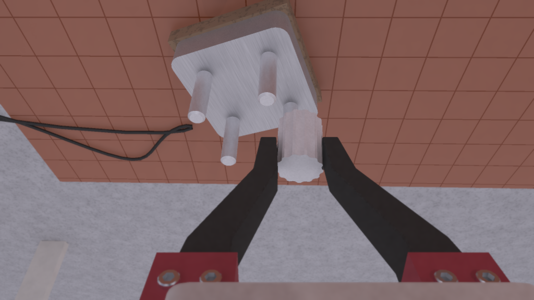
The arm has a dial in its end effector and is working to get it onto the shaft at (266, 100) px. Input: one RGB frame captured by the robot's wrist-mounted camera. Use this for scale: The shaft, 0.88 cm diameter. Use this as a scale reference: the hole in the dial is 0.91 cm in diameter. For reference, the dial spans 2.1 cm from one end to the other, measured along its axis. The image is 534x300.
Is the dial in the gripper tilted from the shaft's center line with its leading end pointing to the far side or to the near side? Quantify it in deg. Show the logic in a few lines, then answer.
If it were straight, the dial would be seen about 47° from end-on
It's seen about 47° from end-on
Its rear end leans 47 - 47 = 0°
So: 0°
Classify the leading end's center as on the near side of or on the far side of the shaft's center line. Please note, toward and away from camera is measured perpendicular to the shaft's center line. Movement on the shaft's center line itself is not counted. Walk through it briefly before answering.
Leading end at (300, 124), shaft at (266, 100)
Gap along the axis ≈ 30.1 mm
Pushed straight on, it lands at (298, 73)
Its miss has a component of 27.1 px to the near side
Scale that way ≈ 1.68 px/mm
Offset = 27.1 / 1.68 = 16.1 mm
So: Near side
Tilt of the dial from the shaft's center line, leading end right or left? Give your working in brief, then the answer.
Leading end at (300, 124)
20 mm back along its center line: (299, 166)
If it were straight, that would be at (301, 166)
The difference has a component of 2.2 px left
At about 2.85 px/mm, that's 2.2 / 2.85 = 0.8 mm
Its rear end leans asin(0.8 / 20) = 2° that way, so its leading end points right
So: Right
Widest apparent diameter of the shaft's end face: 14 px
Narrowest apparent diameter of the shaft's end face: 10 px
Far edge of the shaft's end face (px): (267, 105)
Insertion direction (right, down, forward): [0.03, -0.77, 0.63]
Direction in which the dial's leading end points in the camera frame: [0.07, -0.77, 0.63]
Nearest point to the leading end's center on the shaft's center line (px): (264, 150)
